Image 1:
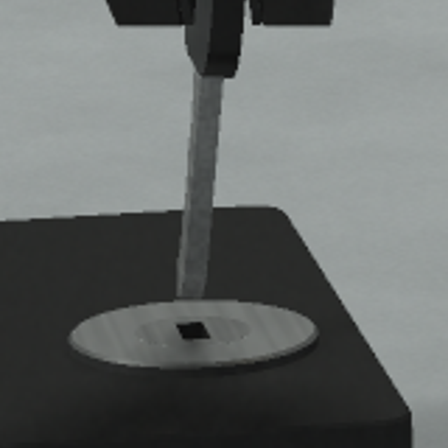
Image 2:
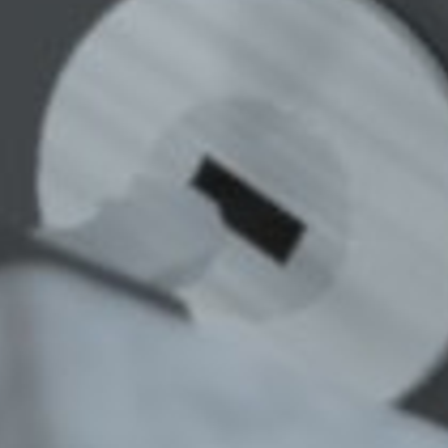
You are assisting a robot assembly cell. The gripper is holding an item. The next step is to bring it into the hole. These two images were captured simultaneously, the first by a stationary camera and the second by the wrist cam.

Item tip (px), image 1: [189, 296]
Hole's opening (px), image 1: [193, 331]
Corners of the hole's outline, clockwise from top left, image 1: [175, 323], [202, 322], [211, 338], [183, 340]
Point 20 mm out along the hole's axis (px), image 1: [187, 149]
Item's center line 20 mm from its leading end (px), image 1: [204, 114]
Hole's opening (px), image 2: [244, 210]
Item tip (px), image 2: [190, 213]
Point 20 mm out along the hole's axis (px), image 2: [51, 325]
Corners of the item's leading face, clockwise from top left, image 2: [187, 184], [216, 205], [193, 242], [165, 221]
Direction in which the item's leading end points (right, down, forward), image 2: [0.55, -0.33, 0.77]
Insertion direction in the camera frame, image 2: [0.59, -0.41, 0.70]
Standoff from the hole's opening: 3.5 mm
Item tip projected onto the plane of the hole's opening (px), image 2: [221, 195]
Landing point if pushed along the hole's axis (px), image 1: [190, 327]
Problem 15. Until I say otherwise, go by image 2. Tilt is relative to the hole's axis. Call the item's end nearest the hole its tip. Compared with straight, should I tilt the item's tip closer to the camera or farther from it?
Closer to the camera.
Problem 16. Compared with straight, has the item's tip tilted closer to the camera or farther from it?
Farther from the camera.
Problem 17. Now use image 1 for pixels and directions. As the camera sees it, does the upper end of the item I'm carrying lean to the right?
Yes
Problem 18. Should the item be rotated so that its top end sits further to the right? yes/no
no
